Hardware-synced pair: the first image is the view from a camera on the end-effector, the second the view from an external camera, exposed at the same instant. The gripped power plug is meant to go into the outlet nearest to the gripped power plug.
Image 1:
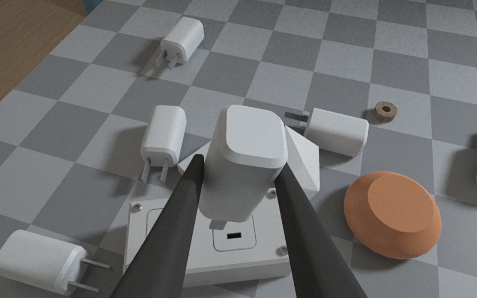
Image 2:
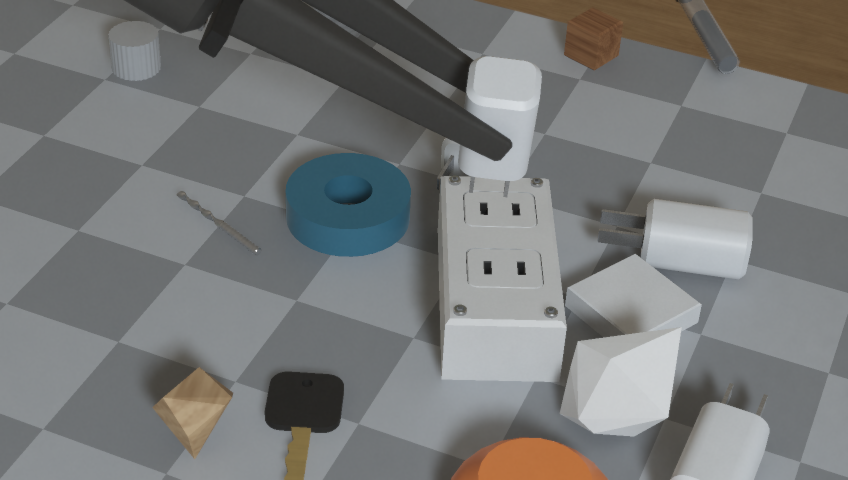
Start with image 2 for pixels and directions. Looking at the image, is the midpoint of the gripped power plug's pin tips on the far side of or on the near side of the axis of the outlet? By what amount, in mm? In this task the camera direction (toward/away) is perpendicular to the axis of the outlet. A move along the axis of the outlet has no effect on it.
7.2 mm to the far side
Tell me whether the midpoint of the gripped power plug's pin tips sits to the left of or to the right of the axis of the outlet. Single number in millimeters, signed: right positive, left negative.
-8.5
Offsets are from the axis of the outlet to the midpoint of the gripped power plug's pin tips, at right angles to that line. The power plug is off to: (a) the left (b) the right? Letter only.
a
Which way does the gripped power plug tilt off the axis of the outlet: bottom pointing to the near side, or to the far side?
Far side
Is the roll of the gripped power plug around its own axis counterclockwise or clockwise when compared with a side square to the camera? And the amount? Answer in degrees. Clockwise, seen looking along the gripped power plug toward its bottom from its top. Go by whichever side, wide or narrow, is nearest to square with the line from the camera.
2 degrees counterclockwise
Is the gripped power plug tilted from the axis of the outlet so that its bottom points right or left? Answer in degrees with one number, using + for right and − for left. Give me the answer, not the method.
-2
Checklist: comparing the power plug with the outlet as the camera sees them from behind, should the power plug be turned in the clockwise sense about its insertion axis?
No
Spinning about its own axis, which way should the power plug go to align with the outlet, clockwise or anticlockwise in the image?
It should go anticlockwise.
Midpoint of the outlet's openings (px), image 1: (232, 224)
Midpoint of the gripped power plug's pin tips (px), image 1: (216, 215)
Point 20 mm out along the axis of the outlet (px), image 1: (232, 208)
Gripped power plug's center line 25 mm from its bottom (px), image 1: (228, 187)
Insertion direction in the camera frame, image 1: [0.00, 0.58, 0.81]
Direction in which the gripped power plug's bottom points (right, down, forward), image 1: [-0.25, 0.60, 0.76]
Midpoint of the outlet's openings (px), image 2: (504, 267)
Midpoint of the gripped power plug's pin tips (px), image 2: (488, 188)
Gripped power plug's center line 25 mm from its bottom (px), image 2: (495, 146)
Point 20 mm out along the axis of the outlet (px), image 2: (508, 226)
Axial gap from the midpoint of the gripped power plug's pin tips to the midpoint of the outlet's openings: 31.1 mm
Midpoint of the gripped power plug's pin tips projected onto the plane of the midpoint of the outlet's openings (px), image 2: (483, 253)
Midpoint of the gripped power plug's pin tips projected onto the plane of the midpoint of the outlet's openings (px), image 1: (219, 239)
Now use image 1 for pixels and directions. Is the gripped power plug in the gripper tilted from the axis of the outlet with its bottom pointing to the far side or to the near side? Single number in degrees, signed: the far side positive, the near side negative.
-1
